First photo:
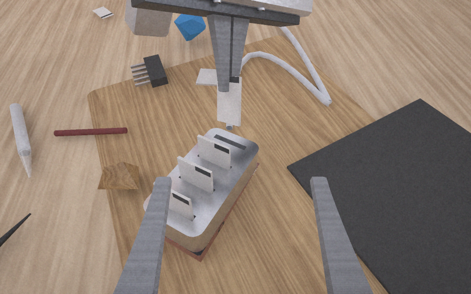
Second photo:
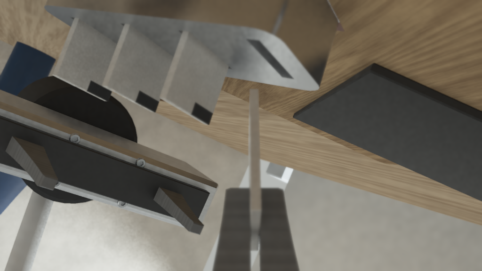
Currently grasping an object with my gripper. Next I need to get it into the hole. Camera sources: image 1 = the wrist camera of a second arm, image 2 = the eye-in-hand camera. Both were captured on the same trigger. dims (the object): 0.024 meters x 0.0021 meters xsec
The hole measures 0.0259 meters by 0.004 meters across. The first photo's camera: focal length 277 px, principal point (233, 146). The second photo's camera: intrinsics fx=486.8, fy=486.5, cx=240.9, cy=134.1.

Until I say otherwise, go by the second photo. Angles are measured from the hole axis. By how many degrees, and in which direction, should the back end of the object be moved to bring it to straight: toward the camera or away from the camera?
26°, away from the camera
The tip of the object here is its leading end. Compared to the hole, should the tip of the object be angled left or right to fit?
Right.
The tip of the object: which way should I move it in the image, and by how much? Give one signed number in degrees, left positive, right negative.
-15°
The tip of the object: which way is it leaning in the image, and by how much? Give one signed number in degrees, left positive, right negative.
15°
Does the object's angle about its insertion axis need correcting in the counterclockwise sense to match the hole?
Yes.
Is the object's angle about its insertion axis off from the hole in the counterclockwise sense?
No.
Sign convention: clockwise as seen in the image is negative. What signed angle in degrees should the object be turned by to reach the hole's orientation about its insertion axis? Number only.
23
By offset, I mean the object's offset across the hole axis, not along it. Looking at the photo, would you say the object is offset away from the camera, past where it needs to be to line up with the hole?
No
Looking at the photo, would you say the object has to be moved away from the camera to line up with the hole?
Yes
